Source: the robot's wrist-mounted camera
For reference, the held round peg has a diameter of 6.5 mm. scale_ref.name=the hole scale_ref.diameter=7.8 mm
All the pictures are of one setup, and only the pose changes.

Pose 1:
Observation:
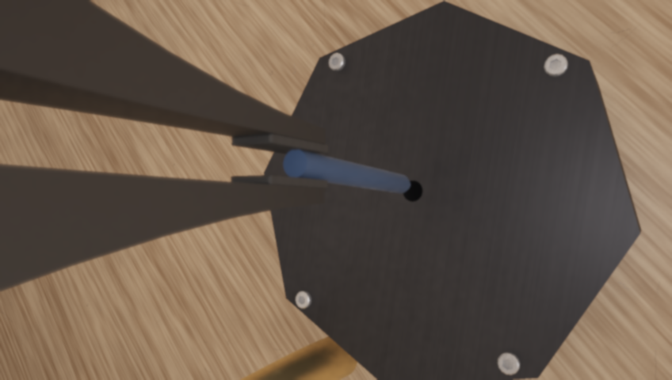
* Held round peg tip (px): (404, 184)
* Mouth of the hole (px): (412, 191)

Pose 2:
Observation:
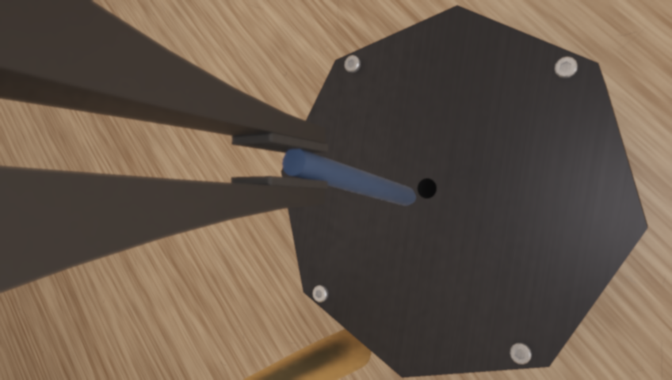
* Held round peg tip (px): (410, 197)
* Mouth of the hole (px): (426, 188)

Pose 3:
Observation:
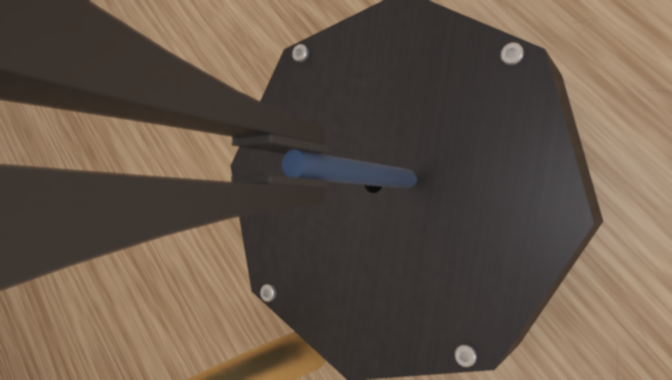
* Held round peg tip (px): (411, 179)
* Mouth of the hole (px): (373, 182)

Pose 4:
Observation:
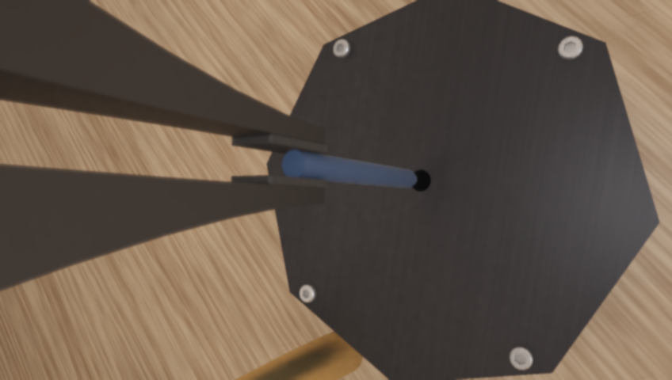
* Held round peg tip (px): (411, 179)
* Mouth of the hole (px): (420, 180)

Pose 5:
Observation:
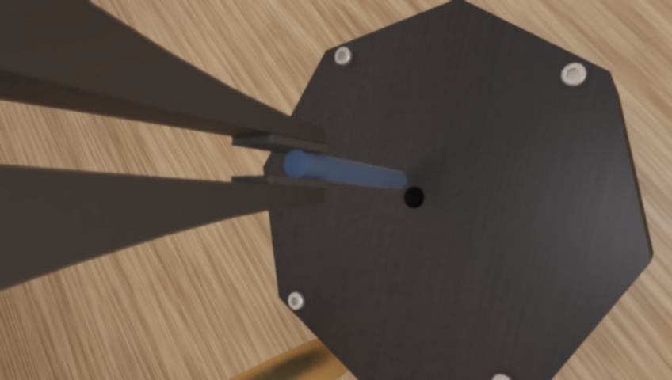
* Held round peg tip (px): (401, 180)
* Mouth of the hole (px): (413, 197)

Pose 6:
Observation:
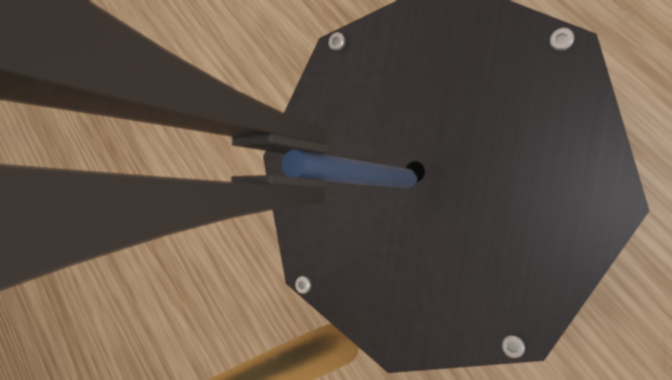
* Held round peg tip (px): (411, 179)
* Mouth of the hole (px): (414, 171)
